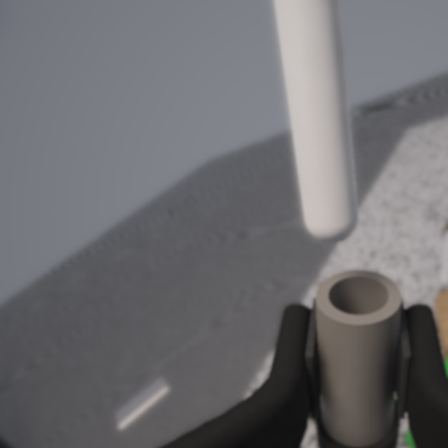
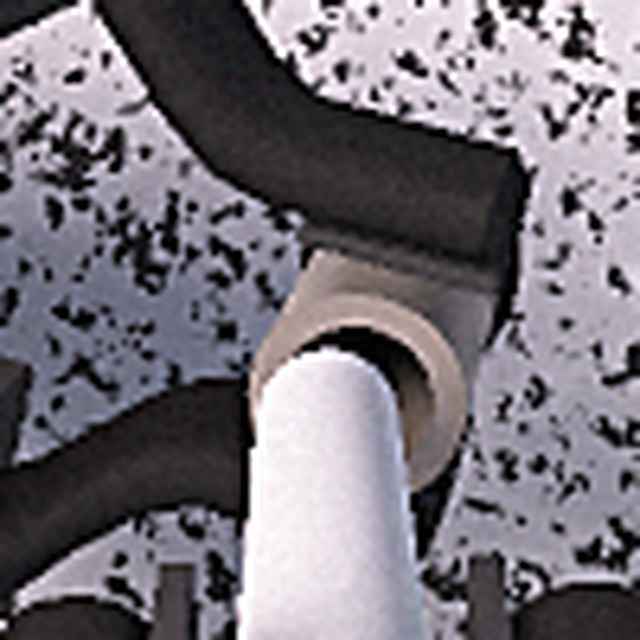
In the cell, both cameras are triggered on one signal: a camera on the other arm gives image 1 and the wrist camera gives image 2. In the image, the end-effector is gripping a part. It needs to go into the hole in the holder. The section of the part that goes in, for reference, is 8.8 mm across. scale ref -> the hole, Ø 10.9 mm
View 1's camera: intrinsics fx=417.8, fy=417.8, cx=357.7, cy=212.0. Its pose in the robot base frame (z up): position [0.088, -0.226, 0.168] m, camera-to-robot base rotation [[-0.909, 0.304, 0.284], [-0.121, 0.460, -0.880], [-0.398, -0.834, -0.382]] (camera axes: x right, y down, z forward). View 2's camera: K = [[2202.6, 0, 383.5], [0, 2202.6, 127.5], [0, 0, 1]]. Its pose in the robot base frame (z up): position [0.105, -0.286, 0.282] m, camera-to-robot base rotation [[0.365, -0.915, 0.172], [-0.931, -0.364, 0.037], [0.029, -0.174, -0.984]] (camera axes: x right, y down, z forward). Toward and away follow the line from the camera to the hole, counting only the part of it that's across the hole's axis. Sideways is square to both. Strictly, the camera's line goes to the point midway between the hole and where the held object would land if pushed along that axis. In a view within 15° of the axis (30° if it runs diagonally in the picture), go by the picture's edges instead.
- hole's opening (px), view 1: (358,294)
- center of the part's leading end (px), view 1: (334,240)
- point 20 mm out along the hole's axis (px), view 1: (359,193)
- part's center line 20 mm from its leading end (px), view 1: (320,116)
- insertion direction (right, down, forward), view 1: [0.00, 0.89, 0.46]
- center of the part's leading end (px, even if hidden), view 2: (327,401)
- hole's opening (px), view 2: (357,401)
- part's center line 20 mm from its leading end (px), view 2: (329,502)
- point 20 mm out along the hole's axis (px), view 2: (313,509)
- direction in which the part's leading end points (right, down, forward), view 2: [-0.03, -0.16, 0.99]
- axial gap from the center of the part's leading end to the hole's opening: 12 mm
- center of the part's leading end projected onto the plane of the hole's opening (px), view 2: (353,343)
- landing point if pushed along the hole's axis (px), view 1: (335,298)

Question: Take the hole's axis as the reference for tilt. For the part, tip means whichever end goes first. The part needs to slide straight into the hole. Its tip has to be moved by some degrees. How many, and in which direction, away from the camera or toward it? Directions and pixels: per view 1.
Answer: 8.0 degrees, away from the camera.

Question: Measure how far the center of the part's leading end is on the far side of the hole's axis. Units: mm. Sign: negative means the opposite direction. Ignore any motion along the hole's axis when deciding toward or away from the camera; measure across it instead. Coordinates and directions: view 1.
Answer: -1

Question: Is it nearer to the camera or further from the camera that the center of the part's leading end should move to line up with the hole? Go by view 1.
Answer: further
